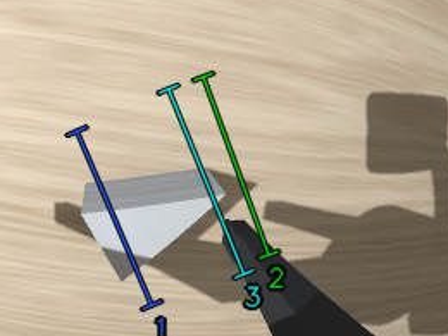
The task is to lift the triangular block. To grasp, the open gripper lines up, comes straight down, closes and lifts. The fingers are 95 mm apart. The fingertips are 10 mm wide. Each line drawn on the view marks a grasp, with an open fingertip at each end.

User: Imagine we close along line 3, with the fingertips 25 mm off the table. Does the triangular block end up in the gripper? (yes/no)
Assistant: yes
